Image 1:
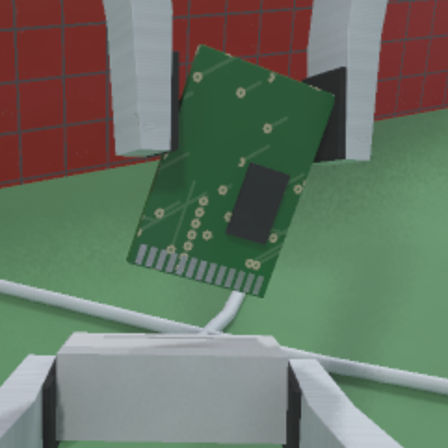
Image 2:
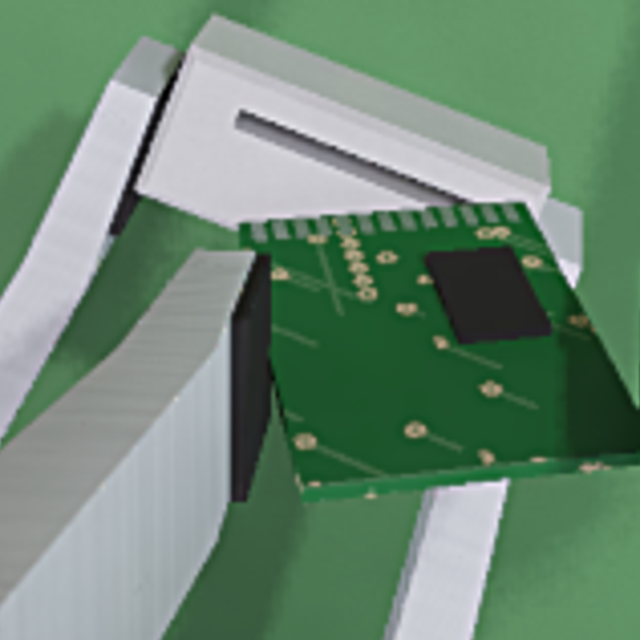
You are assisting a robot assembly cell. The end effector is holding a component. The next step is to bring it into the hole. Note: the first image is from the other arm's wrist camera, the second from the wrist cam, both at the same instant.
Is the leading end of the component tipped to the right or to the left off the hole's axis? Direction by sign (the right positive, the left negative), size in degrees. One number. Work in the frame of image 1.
-18
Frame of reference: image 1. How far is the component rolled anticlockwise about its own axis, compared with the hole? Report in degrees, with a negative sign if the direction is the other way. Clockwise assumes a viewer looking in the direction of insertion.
21
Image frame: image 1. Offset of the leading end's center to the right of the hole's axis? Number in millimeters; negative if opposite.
2.7
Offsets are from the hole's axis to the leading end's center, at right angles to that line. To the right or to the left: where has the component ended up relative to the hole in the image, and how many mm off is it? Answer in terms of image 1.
To the right, 2.7 mm
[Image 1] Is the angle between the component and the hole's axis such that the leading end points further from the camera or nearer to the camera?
Further
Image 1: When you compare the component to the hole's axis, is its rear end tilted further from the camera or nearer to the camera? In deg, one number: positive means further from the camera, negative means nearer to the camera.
-5
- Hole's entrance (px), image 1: (180, 337)
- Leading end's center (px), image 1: (196, 280)
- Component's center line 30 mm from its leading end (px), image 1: (251, 123)
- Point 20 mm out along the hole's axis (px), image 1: (182, 228)
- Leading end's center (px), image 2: (382, 217)
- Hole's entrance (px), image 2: (366, 170)
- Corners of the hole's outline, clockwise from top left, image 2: (239, 108), (500, 212), (492, 230), (232, 127)
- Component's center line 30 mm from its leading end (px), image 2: (454, 400)
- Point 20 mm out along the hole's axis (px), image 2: (350, 234)
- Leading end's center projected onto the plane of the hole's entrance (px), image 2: (389, 183)
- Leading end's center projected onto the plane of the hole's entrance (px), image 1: (195, 338)
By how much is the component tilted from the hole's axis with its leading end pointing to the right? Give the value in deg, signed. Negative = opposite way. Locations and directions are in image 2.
-17
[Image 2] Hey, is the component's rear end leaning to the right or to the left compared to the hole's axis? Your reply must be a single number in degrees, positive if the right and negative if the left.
17
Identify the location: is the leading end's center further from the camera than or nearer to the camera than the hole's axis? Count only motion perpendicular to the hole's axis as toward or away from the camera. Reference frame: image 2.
Further
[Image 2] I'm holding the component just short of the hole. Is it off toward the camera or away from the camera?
It's off away from the camera.
